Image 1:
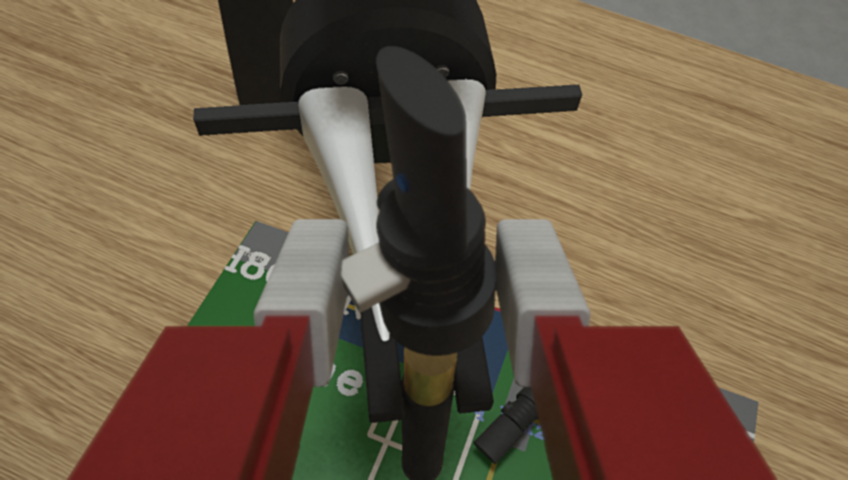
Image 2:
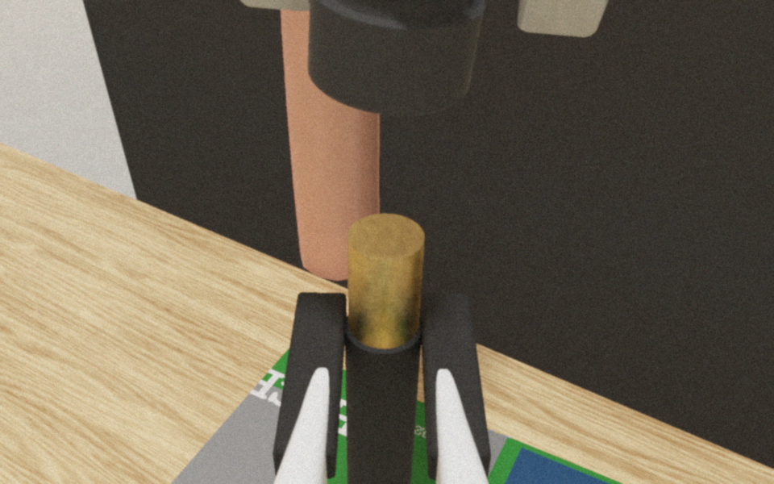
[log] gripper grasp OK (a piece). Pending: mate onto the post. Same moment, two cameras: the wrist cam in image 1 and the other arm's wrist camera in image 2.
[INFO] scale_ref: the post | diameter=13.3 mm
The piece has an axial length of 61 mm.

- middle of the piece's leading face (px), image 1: [437, 304]
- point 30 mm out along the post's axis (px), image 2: [390, 72]
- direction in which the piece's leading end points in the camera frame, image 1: [0.06, 0.58, 0.81]
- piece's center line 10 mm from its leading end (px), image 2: [395, 10]
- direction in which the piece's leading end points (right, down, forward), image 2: [-0.10, 0.76, 0.64]
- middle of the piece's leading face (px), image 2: [388, 74]
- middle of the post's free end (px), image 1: [430, 350]
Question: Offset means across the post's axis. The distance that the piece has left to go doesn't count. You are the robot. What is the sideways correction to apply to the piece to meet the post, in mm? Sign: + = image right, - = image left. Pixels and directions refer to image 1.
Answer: -0.7 mm
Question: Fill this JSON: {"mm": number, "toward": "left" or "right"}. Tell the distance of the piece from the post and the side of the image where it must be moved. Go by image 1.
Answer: {"mm": 0.7, "toward": "left"}
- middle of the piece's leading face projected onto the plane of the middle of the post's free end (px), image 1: [432, 359]
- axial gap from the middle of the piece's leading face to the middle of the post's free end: 28.6 mm
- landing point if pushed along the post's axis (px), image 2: [384, 227]
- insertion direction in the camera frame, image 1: [-0.02, 0.55, 0.84]
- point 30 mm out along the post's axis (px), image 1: [435, 292]
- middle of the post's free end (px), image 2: [386, 235]
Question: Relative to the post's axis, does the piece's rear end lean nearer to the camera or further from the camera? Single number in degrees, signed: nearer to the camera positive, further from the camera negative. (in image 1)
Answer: -2
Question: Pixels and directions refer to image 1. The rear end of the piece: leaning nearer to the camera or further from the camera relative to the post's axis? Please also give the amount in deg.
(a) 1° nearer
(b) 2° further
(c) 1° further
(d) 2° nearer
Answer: b
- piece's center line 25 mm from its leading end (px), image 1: [431, 236]
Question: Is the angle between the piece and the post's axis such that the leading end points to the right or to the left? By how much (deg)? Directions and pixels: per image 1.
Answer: 5° right
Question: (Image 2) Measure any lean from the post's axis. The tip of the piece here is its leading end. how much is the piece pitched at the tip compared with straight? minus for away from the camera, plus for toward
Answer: -3°
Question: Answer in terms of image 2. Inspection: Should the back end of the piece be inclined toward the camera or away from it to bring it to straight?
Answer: The back end should be inclined 3° away from the camera.
